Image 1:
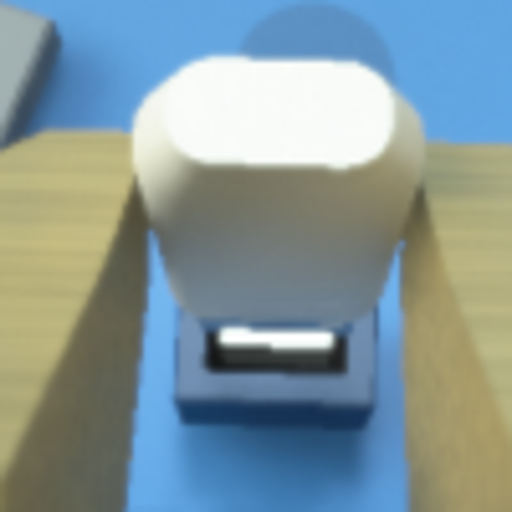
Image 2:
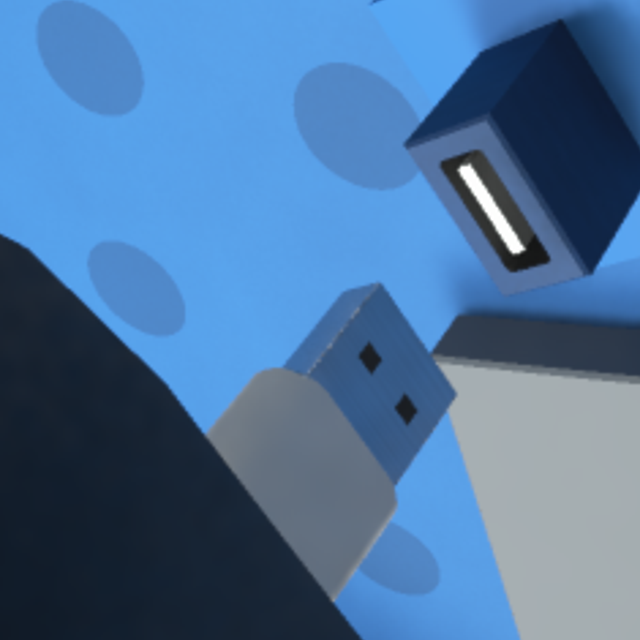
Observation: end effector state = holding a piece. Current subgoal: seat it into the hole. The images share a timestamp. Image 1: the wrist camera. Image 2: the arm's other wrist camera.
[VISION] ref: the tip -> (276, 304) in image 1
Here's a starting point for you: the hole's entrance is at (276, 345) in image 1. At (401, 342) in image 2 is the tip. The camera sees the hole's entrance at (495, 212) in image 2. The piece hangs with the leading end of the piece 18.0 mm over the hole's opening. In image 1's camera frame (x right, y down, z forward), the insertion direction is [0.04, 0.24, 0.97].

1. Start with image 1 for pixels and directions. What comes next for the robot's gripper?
It's lined up and straight, so guide it straight in.
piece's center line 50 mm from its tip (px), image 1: (279, 121)
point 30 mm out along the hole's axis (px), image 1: (278, 276)
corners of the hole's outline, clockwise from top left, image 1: (205, 313), (349, 318), (347, 377), (202, 372)
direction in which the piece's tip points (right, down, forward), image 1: [0.04, 0.23, 0.97]
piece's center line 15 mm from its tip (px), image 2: (307, 468)
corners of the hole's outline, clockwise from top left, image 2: (436, 162), (480, 147), (553, 262), (509, 273)
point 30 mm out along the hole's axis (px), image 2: (329, 439)
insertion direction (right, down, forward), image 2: [0.55, -0.52, 0.65]
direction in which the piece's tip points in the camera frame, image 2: [0.55, -0.52, 0.65]
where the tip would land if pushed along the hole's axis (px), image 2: (494, 214)
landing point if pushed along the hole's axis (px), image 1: (274, 342)
